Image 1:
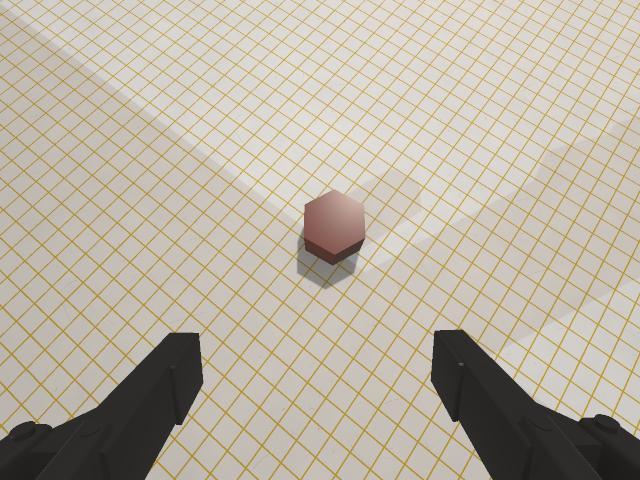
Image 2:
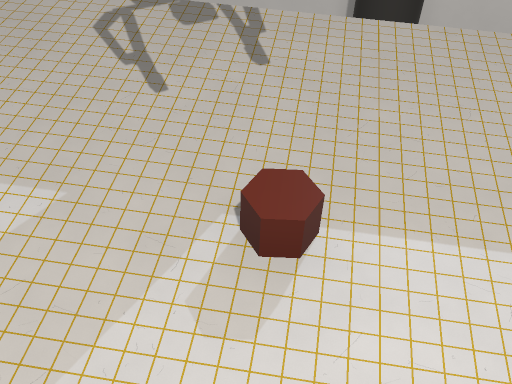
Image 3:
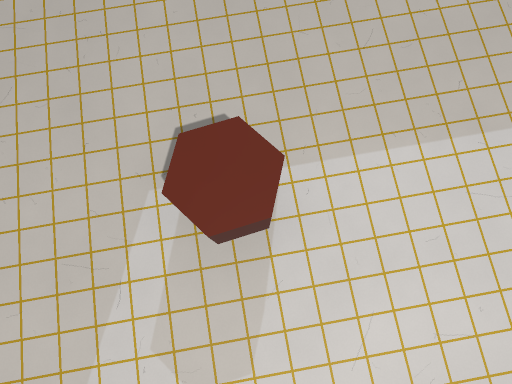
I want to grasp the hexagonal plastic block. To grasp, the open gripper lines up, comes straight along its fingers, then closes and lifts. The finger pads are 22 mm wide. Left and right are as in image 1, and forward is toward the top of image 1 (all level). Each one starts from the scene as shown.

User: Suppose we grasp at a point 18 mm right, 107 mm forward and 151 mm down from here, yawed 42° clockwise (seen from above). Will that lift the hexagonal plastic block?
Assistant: Yes.

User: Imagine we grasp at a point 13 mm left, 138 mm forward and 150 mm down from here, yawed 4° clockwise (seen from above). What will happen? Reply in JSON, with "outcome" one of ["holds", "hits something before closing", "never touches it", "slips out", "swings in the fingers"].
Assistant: {"outcome": "hits something before closing"}

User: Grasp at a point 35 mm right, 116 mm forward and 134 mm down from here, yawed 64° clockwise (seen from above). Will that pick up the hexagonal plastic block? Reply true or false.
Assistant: true

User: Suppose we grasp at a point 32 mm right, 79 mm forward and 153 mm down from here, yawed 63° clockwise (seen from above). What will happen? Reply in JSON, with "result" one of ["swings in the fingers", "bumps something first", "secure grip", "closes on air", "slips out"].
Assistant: {"result": "bumps something first"}

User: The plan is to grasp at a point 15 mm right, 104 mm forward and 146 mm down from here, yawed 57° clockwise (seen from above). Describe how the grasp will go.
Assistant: It's held firmly, and lifts cleanly.

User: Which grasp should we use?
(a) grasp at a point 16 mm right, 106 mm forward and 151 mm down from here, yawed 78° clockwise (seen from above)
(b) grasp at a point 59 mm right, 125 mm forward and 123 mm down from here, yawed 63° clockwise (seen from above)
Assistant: (a)
